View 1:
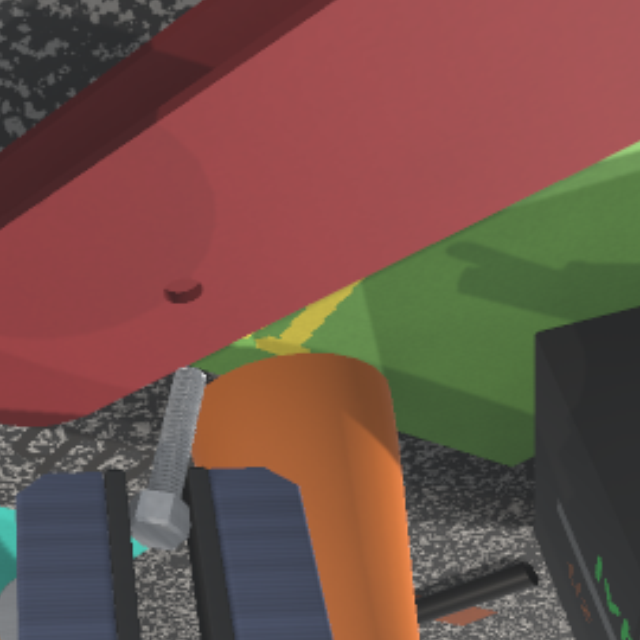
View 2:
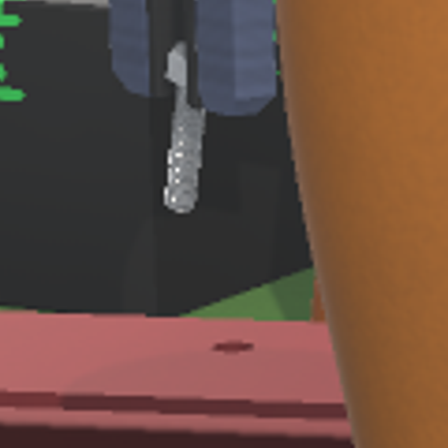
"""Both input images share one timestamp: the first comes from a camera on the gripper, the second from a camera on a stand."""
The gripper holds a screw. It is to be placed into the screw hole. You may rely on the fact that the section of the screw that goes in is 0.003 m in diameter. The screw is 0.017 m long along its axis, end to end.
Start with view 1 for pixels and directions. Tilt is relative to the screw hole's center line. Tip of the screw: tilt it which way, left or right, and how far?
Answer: 17° to the left

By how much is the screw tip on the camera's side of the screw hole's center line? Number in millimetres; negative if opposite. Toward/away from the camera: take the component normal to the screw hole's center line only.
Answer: 7.5

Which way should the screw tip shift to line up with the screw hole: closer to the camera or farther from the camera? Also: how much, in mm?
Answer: 7.5 mm farther

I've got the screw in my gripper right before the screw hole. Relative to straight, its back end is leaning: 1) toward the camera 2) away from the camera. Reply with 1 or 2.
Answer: 1

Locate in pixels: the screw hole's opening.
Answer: (182, 291)

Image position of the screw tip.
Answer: (190, 376)

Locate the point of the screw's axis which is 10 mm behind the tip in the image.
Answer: (170, 465)

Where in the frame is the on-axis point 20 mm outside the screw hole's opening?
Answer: (208, 450)

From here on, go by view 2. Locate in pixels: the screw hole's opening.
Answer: (232, 347)

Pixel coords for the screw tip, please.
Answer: (179, 204)

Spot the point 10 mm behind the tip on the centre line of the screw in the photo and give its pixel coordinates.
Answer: (189, 115)

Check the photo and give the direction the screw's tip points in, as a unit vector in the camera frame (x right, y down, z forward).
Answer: [-0.15, 0.84, 0.52]

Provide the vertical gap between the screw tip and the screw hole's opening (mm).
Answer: 16.2

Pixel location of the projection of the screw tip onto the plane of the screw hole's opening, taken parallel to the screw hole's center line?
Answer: (185, 361)

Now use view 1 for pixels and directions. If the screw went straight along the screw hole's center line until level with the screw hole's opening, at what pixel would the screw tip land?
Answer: (170, 247)

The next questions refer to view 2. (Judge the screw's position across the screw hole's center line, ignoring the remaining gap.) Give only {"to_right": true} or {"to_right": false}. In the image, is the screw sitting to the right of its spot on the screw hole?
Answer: {"to_right": false}

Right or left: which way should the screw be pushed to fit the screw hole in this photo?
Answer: It should be pushed to the right.
